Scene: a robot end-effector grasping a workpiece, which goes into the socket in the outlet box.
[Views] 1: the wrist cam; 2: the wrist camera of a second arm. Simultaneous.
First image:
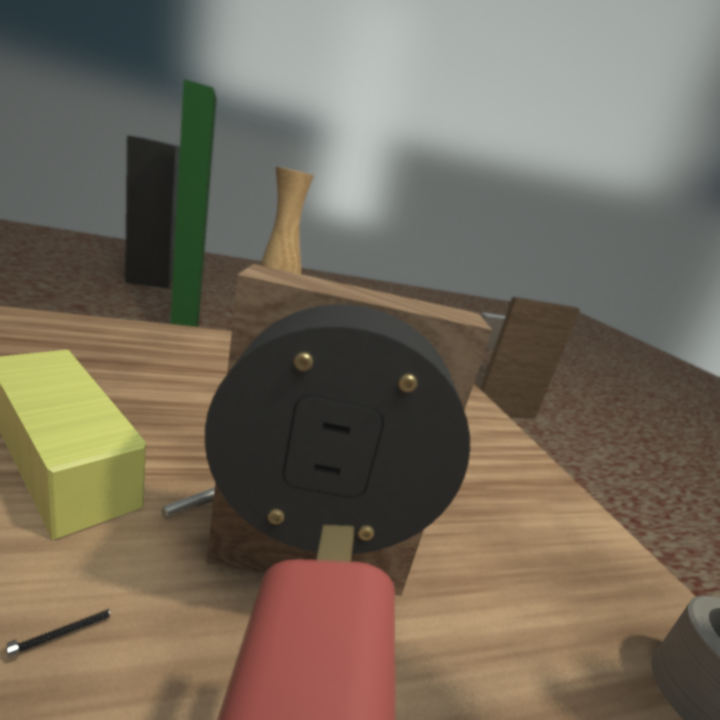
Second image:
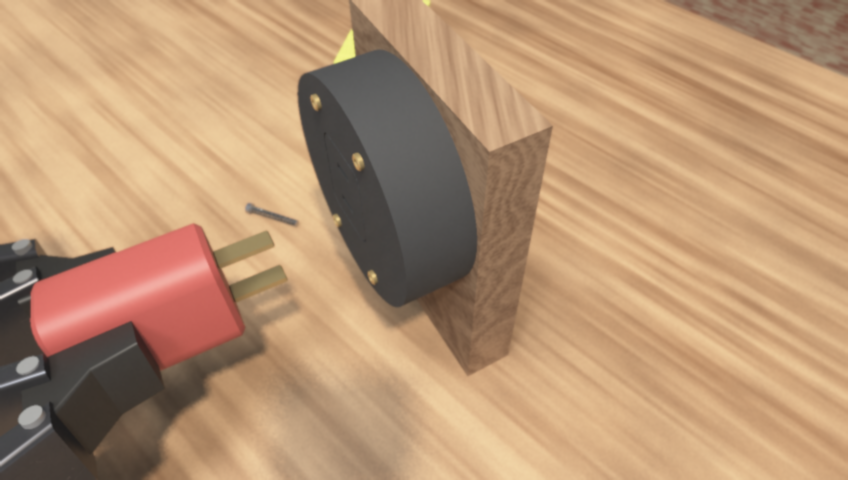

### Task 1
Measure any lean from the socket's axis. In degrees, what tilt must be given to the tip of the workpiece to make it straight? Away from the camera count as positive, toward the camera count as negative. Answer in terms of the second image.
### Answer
+3°
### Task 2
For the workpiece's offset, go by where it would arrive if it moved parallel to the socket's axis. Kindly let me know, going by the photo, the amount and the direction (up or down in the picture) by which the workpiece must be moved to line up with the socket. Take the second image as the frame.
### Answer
Up, 10.0 mm
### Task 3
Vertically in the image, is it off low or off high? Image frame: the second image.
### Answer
Low
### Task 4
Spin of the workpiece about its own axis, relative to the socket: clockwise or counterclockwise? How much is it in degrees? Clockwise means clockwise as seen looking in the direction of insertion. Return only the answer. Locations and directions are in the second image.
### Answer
Counterclockwise, 12°
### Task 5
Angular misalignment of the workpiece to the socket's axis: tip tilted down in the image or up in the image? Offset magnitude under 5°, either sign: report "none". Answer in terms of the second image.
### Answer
none
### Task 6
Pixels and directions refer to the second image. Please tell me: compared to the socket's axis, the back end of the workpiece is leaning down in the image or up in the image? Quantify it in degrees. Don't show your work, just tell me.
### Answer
0°
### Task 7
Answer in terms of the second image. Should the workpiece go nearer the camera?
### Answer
Yes
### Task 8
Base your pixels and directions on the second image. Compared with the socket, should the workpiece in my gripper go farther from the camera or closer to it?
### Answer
It should go closer to the camera.
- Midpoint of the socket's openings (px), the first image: [331, 449]
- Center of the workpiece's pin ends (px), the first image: [339, 549]
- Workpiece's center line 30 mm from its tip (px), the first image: [318, 703]
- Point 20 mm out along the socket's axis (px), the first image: [323, 501]
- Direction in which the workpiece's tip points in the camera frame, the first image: [0.05, -0.39, 0.92]
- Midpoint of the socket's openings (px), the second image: [345, 188]
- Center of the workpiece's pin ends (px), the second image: [278, 255]
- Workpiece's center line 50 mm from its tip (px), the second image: [90, 332]
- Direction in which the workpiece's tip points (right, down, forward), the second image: [0.89, -0.38, 0.26]
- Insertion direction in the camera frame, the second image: [0.87, -0.39, 0.30]
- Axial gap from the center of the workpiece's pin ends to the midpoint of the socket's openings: 23.6 mm
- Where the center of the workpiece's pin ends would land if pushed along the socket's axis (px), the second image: [356, 222]
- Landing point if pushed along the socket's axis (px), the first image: [345, 481]
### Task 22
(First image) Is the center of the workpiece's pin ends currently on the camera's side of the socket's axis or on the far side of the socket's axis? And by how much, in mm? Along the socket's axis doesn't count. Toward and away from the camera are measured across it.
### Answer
Far side, 9.4 mm
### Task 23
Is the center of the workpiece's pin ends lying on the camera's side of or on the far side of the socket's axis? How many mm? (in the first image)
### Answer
Far side, 9.4 mm
